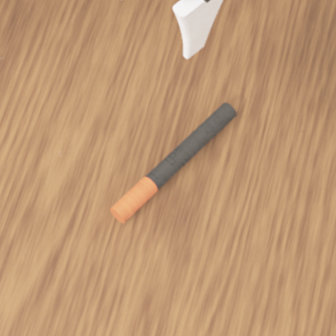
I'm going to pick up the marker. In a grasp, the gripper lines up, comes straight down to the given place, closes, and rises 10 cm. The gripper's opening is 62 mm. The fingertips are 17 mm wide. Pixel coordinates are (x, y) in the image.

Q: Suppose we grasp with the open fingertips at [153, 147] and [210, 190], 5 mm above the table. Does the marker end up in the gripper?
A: Yes.
